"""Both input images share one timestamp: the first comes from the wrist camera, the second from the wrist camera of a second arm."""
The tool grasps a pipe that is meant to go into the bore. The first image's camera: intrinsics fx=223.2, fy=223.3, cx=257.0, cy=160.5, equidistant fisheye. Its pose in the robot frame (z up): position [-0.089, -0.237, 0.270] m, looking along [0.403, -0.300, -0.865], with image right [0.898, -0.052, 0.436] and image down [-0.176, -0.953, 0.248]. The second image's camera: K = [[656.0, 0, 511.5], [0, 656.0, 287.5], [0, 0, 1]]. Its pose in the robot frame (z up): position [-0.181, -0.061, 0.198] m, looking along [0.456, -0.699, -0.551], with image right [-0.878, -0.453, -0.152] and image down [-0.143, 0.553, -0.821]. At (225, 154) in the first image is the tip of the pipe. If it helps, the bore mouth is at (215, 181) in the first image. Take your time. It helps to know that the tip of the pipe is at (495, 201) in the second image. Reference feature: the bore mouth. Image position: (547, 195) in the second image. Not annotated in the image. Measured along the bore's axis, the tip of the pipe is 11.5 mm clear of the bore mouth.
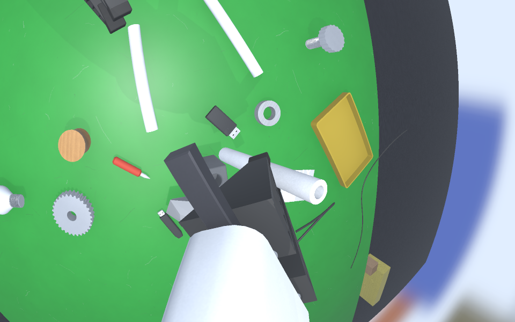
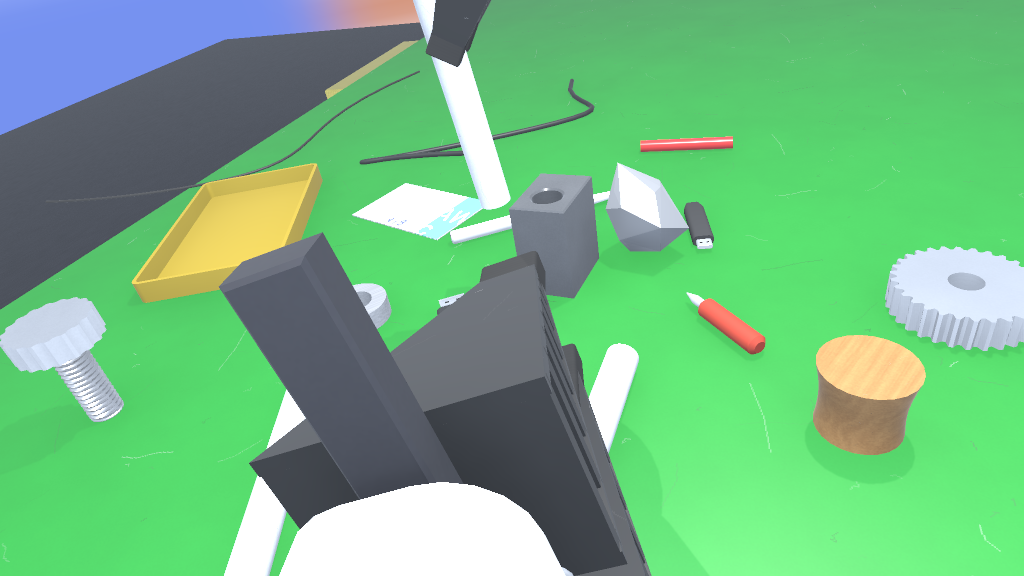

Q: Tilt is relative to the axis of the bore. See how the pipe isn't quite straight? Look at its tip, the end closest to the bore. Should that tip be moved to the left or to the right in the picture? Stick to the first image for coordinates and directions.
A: Right
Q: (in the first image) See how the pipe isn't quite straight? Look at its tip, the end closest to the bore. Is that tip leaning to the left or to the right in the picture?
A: Left
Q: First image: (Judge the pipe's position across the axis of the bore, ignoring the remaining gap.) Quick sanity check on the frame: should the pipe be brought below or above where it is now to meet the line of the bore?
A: Below
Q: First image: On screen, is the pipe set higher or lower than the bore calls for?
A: higher
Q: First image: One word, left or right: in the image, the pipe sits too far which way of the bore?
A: right
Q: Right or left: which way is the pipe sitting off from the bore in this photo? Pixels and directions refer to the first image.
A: right
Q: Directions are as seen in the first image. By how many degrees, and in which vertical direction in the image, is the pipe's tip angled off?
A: 3° down
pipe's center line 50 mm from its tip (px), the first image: (250, 164)
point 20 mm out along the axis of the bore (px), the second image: (541, 159)
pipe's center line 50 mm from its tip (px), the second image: (463, 99)
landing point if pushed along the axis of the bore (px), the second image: (499, 223)
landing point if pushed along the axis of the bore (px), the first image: (222, 152)
